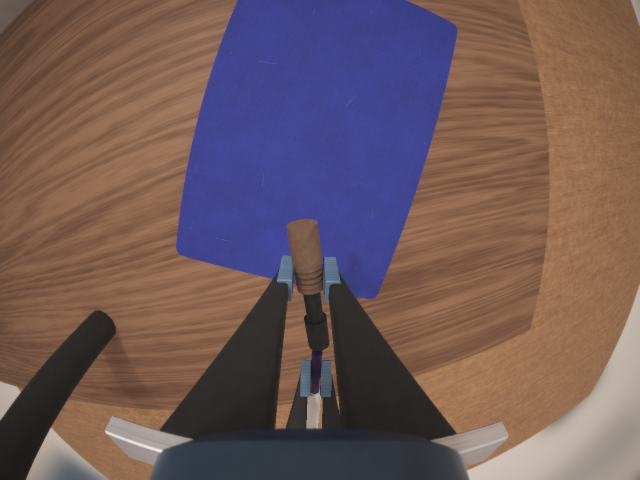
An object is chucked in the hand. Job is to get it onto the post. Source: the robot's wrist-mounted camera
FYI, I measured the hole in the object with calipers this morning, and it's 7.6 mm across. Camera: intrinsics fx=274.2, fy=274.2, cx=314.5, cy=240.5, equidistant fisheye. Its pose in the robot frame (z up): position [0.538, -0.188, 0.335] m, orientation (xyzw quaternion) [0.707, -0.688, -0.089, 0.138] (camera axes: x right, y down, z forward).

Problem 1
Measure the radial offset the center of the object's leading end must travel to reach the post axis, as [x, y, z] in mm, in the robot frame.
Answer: [0.3, 0.4, -4.2]

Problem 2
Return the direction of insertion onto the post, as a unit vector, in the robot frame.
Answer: [-1.00, 0.00, -0.07]

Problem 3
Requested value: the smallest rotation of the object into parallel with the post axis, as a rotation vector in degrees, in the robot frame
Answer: [1, -1, -9]

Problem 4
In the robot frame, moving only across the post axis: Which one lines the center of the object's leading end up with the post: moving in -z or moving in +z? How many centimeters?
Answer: -z, 0.42 cm

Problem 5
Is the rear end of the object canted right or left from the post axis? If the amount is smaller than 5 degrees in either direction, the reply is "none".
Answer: left

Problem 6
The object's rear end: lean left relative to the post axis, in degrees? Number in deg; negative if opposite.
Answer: 9

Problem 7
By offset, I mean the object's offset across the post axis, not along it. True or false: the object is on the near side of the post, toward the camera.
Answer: True

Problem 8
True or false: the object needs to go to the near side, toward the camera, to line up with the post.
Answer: False
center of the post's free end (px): (317, 352)
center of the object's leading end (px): (319, 344)
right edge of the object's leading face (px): (329, 343)
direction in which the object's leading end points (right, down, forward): [0.11, 0.92, 0.37]
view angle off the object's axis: 47 degrees
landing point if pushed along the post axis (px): (318, 357)
